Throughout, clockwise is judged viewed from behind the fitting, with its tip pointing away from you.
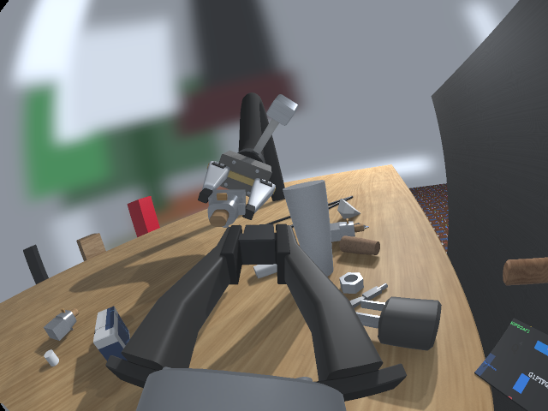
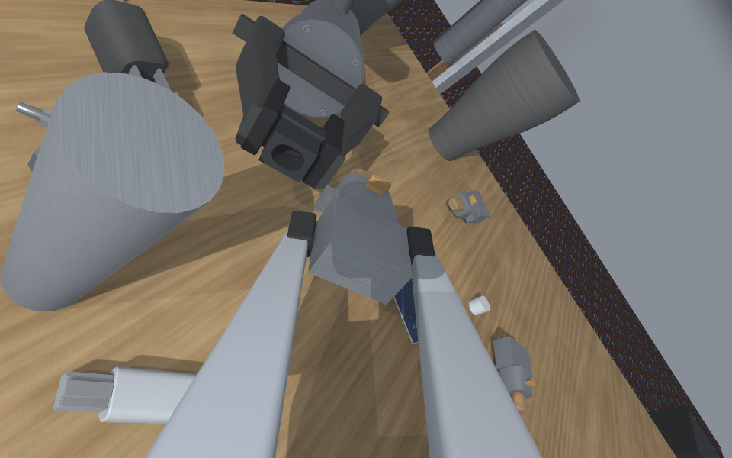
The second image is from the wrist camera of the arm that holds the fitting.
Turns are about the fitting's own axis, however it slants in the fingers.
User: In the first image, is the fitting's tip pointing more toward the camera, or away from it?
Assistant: Toward

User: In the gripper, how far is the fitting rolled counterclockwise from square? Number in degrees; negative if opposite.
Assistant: -21.5

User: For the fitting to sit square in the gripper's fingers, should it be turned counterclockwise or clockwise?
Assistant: Counterclockwise
